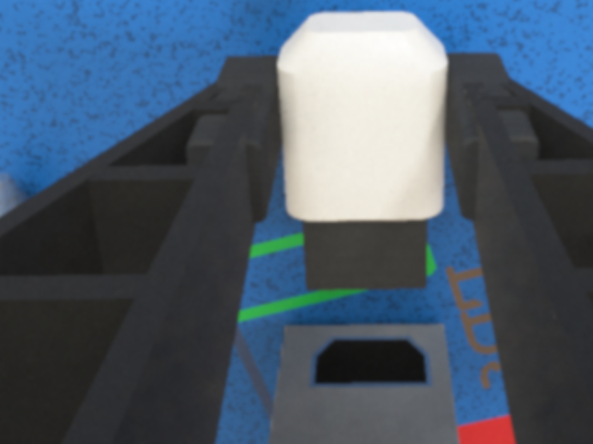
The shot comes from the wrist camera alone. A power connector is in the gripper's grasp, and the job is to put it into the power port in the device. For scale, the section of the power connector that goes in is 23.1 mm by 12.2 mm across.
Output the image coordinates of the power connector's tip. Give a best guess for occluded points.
[366, 270]
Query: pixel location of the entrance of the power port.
[370, 360]
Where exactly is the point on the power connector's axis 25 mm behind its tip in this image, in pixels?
[364, 160]
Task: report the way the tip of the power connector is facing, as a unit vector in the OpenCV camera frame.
[0.01, 0.92, 0.39]
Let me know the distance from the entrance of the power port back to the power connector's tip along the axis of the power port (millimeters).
27 mm
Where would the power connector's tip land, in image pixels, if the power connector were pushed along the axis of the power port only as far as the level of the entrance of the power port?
[367, 375]
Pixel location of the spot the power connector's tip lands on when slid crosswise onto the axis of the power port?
[369, 256]
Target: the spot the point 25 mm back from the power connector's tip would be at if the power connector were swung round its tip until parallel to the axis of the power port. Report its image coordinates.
[364, 160]
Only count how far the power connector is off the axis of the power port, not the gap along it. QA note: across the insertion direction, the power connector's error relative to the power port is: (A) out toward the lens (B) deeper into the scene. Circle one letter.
A
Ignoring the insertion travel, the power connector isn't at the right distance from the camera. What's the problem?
It's too close to the camera.
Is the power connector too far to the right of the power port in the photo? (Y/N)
N
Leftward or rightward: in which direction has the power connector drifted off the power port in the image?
Leftward
